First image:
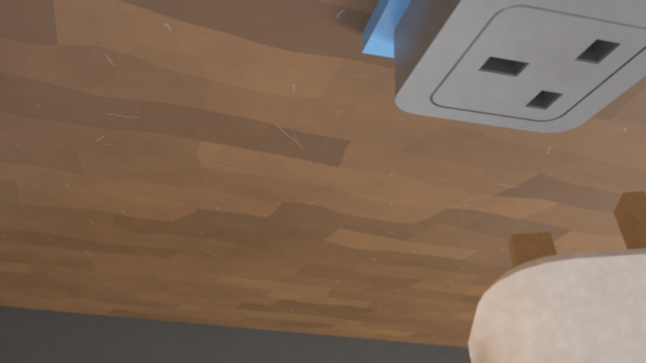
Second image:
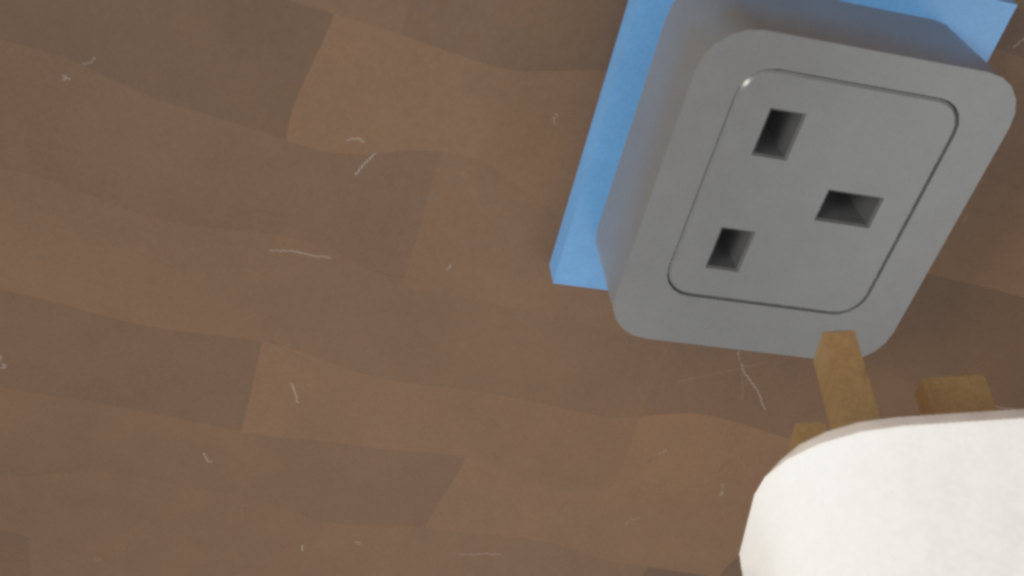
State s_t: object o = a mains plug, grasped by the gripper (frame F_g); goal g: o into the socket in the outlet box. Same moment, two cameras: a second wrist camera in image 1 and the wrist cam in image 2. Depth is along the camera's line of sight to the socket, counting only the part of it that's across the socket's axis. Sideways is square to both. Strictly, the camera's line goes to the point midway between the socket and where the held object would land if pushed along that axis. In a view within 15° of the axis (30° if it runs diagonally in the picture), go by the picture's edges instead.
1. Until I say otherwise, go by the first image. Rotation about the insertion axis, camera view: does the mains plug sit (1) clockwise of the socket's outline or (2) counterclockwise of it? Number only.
2
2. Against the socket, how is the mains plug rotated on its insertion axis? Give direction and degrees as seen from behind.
Anticlockwise 18°
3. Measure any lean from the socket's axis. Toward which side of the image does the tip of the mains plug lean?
Left
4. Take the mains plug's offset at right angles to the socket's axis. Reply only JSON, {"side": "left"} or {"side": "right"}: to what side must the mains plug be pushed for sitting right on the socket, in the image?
{"side": "left"}
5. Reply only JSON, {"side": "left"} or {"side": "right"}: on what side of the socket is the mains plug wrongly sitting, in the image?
{"side": "right"}
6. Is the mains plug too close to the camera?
Yes.
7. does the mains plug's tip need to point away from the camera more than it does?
no
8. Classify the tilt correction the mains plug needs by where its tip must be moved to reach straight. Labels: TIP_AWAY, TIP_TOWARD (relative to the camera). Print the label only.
TIP_TOWARD
